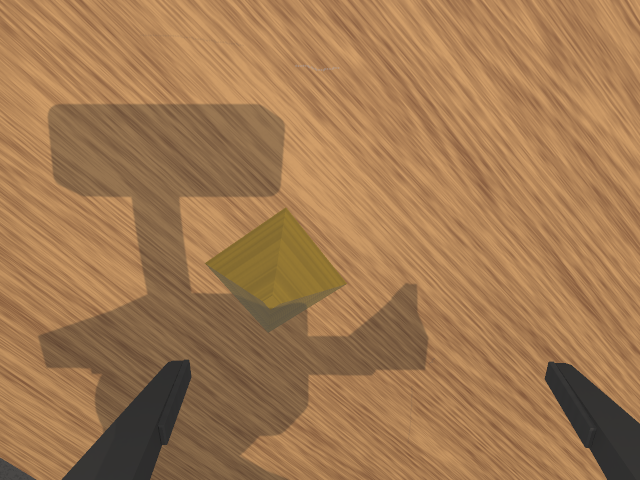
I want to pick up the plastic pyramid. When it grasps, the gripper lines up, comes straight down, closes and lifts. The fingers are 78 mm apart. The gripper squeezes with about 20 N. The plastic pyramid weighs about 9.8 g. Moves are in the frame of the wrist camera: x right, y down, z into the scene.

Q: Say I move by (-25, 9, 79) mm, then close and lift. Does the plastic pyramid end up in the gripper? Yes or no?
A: No

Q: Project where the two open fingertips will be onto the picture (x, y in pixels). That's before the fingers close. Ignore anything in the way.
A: (175, 338) and (384, 339)
